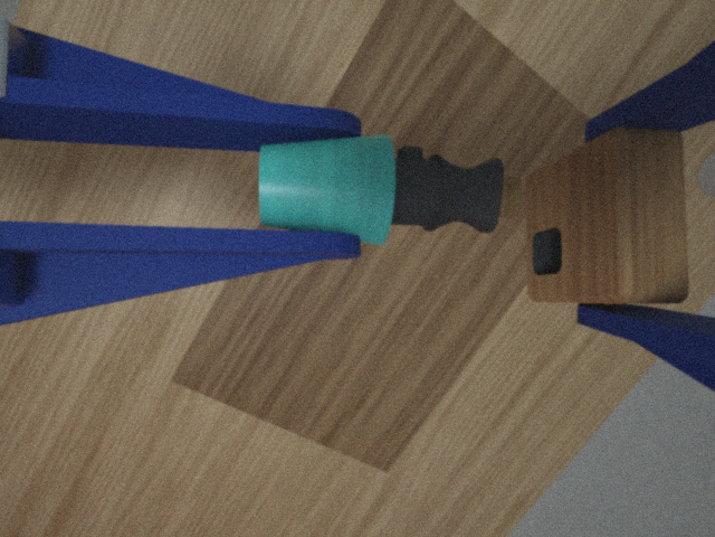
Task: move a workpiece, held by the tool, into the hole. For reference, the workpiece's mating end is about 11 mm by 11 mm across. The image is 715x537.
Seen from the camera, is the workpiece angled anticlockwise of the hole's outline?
No
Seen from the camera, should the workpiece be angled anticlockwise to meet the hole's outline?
Yes
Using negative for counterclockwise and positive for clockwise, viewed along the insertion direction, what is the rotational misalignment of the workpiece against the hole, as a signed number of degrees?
+13°
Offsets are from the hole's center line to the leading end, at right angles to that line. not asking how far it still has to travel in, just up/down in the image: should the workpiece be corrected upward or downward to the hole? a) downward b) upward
a
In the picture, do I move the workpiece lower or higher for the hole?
Move it lower in the picture.
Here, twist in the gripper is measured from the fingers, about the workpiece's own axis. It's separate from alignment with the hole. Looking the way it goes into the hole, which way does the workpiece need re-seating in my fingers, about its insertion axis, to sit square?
Counterclockwise
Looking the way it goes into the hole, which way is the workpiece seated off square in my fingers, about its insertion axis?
Clockwise
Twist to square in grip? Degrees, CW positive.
-13°
